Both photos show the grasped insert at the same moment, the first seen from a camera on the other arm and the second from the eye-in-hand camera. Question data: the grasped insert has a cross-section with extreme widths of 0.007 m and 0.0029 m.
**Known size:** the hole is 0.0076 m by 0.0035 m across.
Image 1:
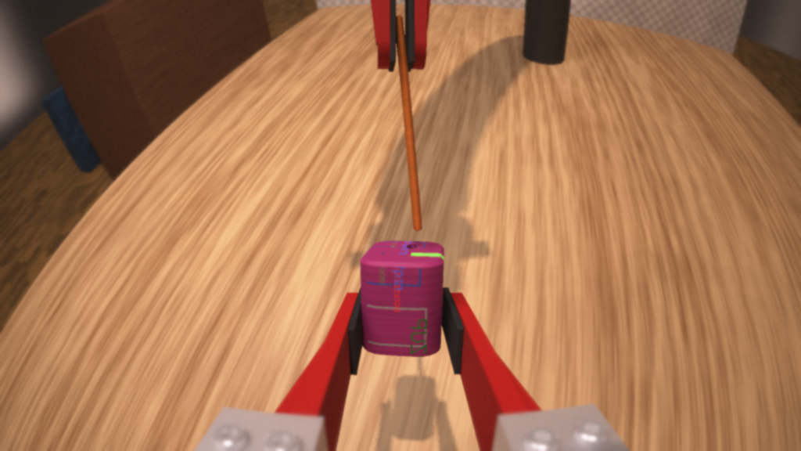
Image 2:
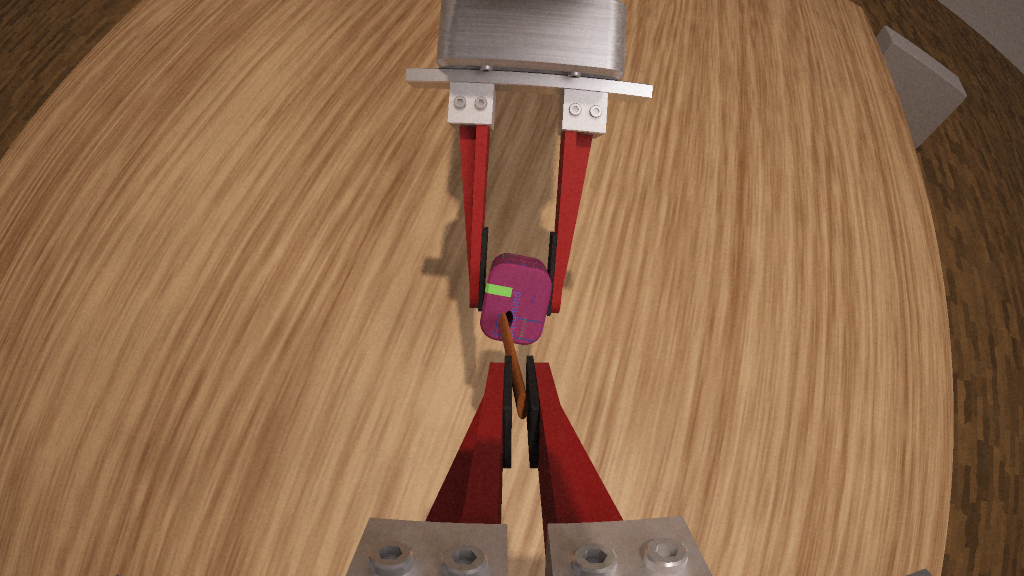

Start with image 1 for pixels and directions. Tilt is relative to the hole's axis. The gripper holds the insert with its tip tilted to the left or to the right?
The tip is tilted to the right.
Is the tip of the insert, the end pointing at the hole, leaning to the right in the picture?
Yes
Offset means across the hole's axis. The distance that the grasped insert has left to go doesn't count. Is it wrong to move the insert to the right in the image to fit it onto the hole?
Yes
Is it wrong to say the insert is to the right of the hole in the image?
No
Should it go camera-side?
No.
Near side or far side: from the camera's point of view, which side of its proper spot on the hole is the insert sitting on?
Near side
